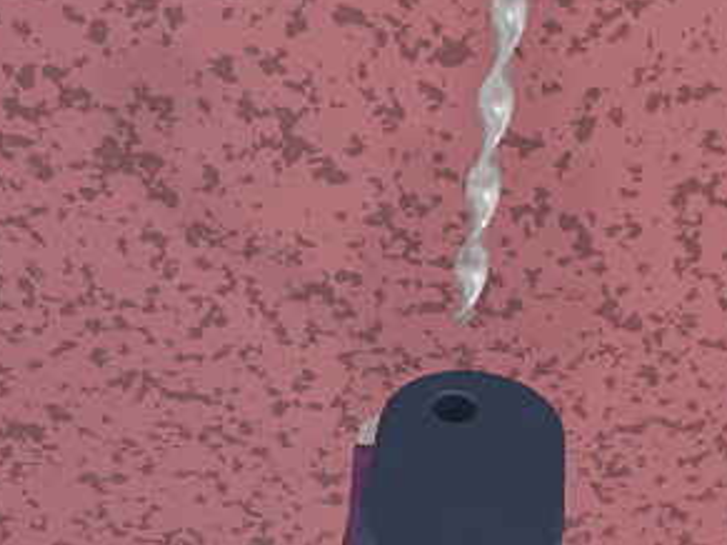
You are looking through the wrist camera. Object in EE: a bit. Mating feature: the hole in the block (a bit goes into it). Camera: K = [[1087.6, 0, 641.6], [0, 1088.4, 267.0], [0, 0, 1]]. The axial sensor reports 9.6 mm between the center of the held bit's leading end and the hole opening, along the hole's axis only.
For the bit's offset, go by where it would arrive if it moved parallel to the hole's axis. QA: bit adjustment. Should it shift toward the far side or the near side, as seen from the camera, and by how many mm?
Near side, 1.0 mm

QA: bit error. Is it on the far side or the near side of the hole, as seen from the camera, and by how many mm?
Far side, 1.0 mm

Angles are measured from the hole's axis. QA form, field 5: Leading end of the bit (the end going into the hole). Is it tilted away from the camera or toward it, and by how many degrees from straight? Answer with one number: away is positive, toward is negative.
-5.9°

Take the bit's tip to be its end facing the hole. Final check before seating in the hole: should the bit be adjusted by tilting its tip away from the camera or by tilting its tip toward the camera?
It should be adjusted by tilting its tip 5.9° away from the camera.
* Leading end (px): (464, 317)
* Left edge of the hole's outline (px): (433, 403)
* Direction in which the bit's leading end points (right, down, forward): [-0.20, 0.88, 0.44]
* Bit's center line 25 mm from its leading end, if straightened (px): (500, 60)
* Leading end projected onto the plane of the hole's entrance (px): (452, 399)
